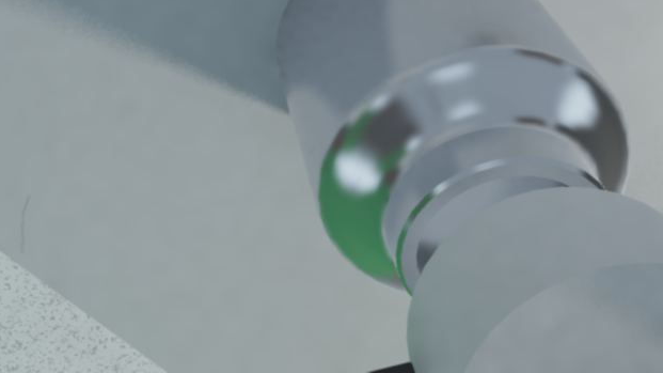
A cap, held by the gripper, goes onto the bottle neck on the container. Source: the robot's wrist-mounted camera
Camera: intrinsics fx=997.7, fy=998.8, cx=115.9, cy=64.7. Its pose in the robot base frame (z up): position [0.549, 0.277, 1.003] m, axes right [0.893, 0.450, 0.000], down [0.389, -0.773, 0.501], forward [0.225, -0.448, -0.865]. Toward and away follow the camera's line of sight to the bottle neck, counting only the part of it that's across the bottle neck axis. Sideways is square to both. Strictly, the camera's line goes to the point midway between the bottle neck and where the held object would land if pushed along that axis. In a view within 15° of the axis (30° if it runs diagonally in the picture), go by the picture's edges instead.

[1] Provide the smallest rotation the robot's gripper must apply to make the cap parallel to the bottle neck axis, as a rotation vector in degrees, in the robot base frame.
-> [14, 14, 0]
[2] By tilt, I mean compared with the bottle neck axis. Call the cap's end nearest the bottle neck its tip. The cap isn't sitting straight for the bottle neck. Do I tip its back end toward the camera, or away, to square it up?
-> Away
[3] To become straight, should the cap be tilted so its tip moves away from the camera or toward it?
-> It should be tilted so its tip moves toward the camera.
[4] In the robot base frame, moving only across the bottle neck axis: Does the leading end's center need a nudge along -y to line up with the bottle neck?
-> Yes
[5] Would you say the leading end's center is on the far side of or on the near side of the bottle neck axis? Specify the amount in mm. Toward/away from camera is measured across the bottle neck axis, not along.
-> 15 mm to the near side
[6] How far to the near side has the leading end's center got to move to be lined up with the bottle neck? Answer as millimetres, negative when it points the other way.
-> -15
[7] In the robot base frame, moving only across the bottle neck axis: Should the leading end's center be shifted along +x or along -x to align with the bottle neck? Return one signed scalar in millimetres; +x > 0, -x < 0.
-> 11
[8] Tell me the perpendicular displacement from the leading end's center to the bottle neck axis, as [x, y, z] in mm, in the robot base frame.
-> [11.4, -9.3, 0.0]
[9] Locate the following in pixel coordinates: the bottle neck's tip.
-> [506, 248]
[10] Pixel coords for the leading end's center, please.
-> [562, 332]
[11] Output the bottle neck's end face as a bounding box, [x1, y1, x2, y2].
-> [401, 163, 613, 324]
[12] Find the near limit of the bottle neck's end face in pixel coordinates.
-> [468, 175]
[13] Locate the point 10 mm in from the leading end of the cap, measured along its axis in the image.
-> [584, 362]
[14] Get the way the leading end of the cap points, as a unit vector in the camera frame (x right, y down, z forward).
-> [0.11, -0.19, 0.98]
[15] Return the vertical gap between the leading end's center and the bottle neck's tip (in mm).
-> 35
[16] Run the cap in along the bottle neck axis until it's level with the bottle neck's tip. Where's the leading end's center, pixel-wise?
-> [488, 192]
